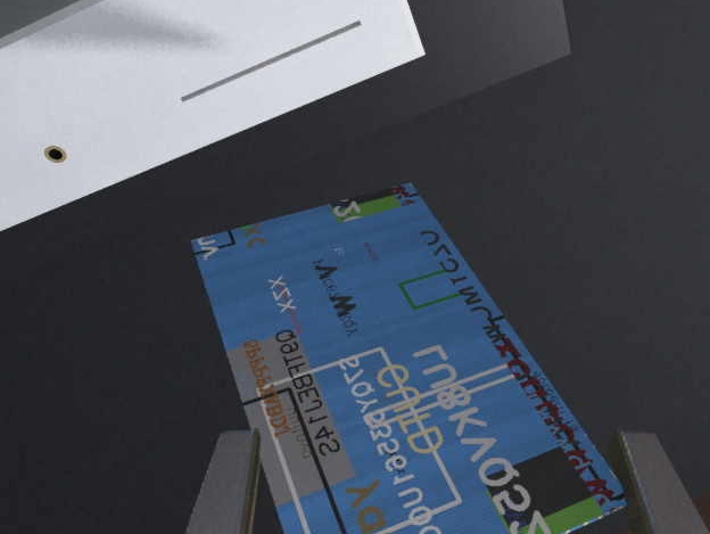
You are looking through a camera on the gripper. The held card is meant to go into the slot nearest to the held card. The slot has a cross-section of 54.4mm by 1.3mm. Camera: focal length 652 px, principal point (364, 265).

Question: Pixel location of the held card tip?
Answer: (305, 211)
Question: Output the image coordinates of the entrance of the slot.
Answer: (267, 62)
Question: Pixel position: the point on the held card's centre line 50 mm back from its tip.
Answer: (391, 380)
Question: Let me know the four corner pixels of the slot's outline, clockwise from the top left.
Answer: (182, 97), (355, 22), (357, 26), (185, 100)
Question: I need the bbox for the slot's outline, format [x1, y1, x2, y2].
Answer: [182, 22, 357, 100]
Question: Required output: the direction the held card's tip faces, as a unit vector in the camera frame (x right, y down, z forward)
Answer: [-0.38, -0.68, 0.62]
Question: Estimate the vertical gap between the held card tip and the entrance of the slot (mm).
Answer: 49.6 mm
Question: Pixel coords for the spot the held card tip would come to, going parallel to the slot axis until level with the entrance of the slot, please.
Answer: (294, 98)
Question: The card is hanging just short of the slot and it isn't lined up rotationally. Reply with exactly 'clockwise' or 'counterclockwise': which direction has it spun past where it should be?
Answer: clockwise
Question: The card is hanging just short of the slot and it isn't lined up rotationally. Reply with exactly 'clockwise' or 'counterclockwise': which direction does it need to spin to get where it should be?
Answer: counterclockwise
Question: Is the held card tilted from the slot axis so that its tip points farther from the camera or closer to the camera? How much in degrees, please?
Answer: Closer, 1°
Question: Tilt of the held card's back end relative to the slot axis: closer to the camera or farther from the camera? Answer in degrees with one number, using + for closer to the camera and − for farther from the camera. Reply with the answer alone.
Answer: -1
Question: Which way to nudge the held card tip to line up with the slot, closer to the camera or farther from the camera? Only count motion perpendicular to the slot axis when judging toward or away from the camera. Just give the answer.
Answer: Closer
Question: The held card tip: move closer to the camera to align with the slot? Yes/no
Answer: Yes
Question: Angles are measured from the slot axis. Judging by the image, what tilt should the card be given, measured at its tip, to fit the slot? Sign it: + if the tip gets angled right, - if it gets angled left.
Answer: 15°
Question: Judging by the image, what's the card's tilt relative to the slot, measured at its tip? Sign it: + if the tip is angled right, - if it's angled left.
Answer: -15°
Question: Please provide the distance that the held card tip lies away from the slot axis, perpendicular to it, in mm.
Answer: 13.2 mm
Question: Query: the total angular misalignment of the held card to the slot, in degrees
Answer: 15°
